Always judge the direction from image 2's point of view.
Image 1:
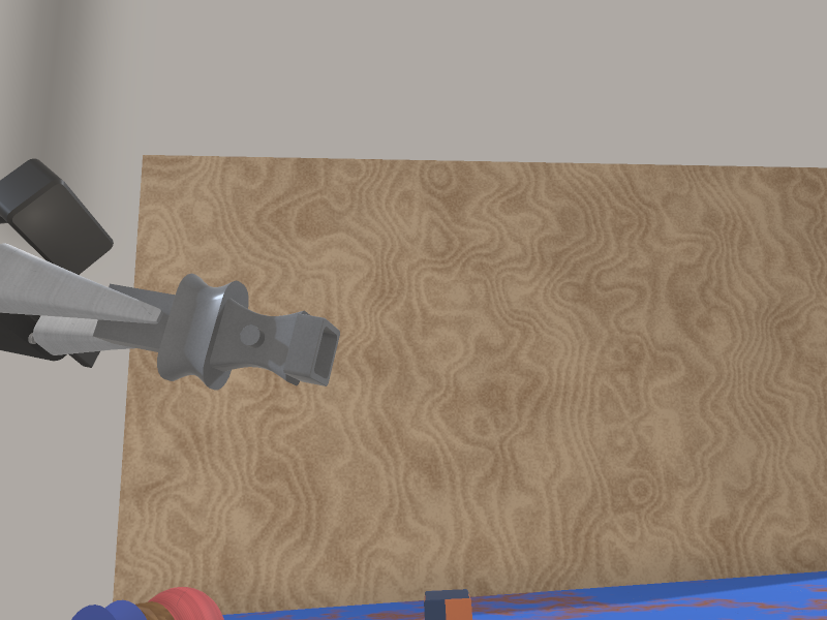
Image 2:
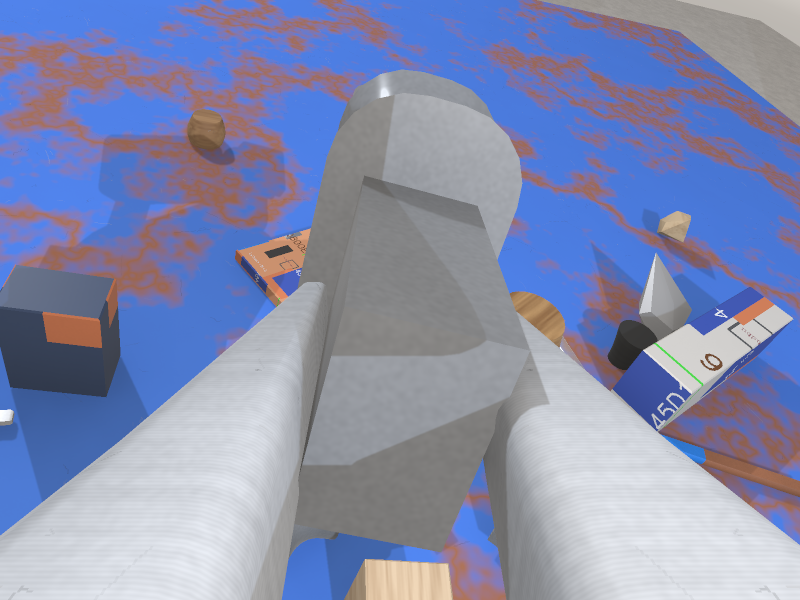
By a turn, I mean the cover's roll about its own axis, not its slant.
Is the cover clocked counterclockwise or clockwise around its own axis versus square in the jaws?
Clockwise
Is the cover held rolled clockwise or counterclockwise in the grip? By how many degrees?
Clockwise, 15°
